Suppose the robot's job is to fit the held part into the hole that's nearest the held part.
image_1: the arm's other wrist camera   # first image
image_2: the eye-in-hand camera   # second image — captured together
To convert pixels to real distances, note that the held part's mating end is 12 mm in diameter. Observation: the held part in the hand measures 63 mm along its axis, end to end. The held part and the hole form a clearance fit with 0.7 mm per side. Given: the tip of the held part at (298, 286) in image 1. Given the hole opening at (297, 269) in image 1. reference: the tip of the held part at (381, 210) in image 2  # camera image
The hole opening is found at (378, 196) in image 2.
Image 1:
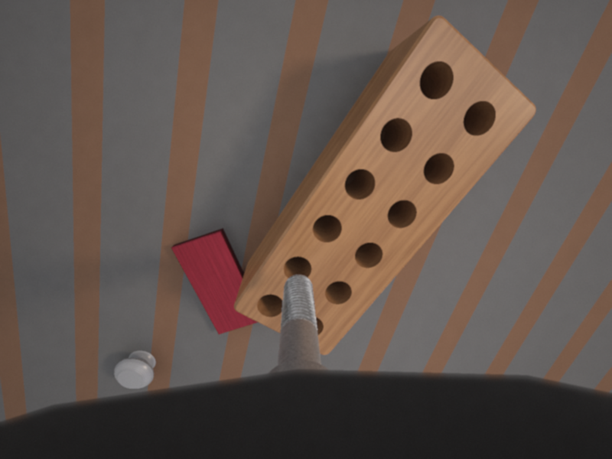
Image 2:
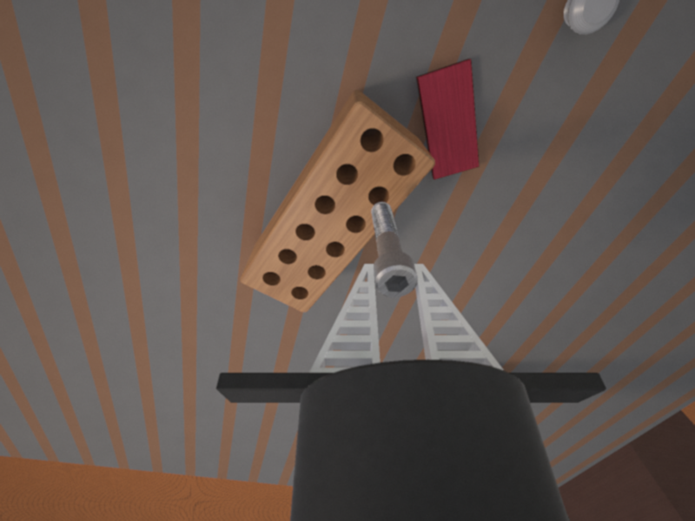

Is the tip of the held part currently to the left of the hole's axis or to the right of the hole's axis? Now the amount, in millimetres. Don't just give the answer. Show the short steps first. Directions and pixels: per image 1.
Tip at (298, 286), hole at (297, 269)
Gap along the axis ≈ 17.9 mm
Pushed straight in, it lands at (297, 266)
Its miss has a component of 0.1 px to the left
Scale that way ≈ 2.1 px/mm
Offset = 0.1 / 2.1 = 0.0 mm
=> 0.0 mm
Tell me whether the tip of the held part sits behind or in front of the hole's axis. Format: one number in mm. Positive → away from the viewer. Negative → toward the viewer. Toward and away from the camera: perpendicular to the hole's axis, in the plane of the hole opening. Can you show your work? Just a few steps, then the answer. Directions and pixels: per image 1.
Image 1: tip at (298, 286), hole at (297, 269)
Image 2: tip at (381, 210), hole at (378, 196)
Let g be the gap along the axis, d the offset away from image 1's camera, and s the offset to the right in image 1
s ≈ 0.0 mm
In image 1 it looks 7.3 mm out along the axis: 0.47 g + 0.88 d = 7.3
In image 2 it looks 8.4 mm out along the axis: 0.41 g - 0.89 d - 0.22 s = 8.4
Solving: g = 17.8 mm, d = -1.2 mm
=> -1.2
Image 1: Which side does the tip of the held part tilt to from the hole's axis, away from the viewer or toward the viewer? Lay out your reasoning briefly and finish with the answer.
Tip at (298, 286)
30 mm back along its center line: (298, 332)
If it were straight, that would be at (300, 337)
The difference has a component of 4.6 px toward the viewer
At about 2.59 px/mm, that's 4.6 / 2.59 = 1.8 mm
Its tail end leans asin(1.8 / 30) = 3° that way, so its tip points away from the viewer
=> Away
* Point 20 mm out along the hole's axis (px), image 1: (298, 292)
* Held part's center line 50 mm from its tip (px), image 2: (392, 264)
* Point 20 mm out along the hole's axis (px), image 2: (381, 210)
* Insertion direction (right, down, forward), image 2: [-0.01, -0.57, 0.82]
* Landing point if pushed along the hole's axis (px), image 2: (378, 198)
